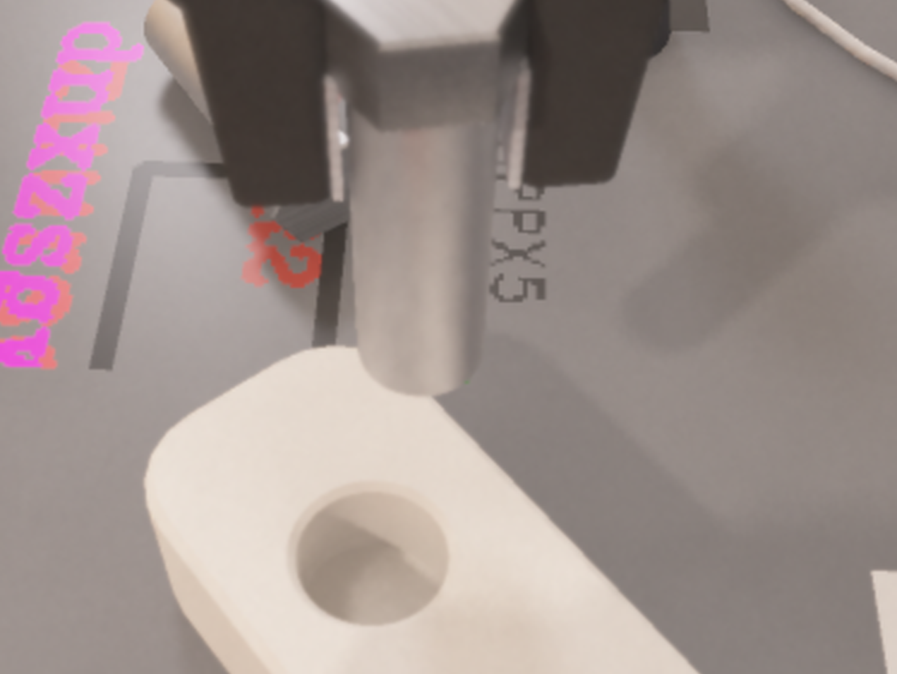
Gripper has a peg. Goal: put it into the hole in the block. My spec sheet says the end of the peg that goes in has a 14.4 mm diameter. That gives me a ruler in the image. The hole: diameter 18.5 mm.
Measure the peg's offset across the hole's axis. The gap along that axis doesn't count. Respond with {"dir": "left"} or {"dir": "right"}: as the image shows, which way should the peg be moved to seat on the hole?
{"dir": "left"}

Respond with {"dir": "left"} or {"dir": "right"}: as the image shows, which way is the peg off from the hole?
{"dir": "right"}

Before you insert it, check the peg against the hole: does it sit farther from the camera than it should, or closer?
Farther

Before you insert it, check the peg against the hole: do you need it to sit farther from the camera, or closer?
Closer

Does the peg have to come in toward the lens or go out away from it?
in
